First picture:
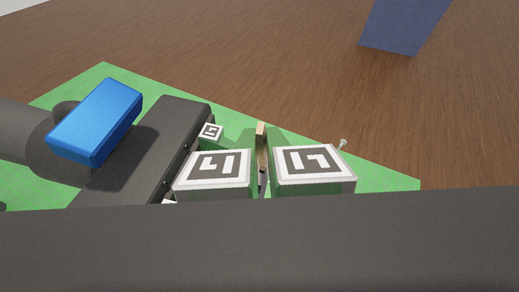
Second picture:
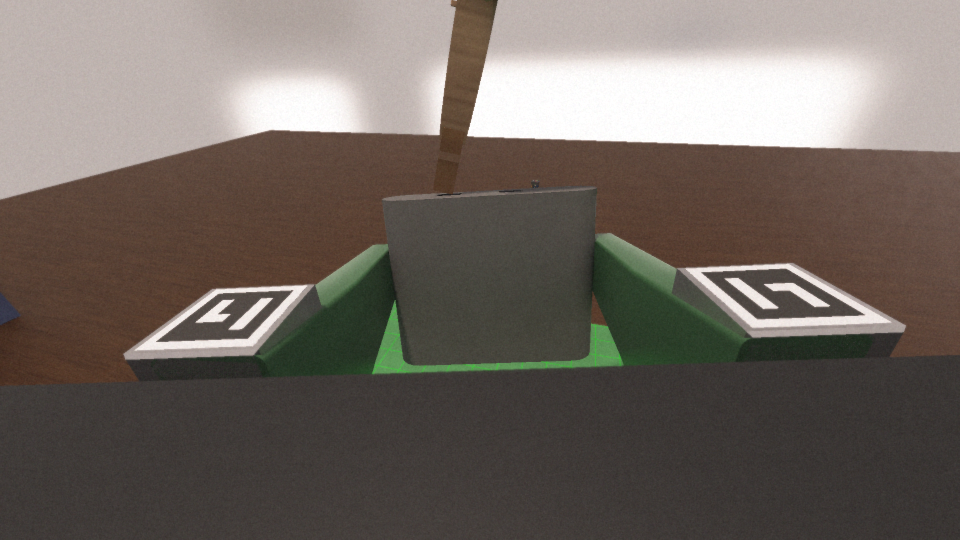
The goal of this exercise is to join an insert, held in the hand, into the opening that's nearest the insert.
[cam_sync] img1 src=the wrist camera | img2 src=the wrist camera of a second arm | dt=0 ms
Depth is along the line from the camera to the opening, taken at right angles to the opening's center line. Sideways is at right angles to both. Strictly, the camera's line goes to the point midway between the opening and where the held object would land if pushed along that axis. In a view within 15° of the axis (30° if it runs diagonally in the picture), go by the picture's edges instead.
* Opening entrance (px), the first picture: (262, 169)
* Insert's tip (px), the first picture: (263, 167)
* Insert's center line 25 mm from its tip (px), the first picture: (262, 156)
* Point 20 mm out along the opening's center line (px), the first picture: (270, 156)
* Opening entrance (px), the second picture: (449, 194)
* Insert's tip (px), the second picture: (443, 190)
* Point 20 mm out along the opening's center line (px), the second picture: (443, 112)
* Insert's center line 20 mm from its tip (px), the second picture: (457, 109)
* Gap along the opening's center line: 1.1 mm
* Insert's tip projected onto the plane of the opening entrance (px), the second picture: (443, 194)
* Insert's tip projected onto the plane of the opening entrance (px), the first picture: (263, 167)

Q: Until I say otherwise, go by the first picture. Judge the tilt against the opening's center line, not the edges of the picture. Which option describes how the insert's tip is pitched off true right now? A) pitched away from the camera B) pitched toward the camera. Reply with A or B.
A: A

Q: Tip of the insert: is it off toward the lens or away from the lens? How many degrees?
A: Away from the lens, 19°

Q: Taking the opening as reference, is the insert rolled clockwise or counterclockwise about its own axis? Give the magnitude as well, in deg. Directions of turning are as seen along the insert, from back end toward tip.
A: Unclear from this view: somewhere between 18° clockwise and 16° counterclockwise. A closer look or another angle would help.

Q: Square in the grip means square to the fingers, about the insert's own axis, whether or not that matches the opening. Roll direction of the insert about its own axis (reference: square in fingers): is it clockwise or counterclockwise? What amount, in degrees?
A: Hard to tell from this view: somewhere between 34° clockwise and 0°. I'd look again from closer, or from another side.

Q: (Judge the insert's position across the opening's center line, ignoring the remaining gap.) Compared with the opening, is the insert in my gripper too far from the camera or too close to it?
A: It's too far from the camera.

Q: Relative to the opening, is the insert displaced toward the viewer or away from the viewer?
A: Away from the viewer

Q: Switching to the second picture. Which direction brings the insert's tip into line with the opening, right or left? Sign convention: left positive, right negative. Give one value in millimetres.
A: -1.5

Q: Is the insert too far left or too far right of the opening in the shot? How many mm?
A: Left, 1.5 mm
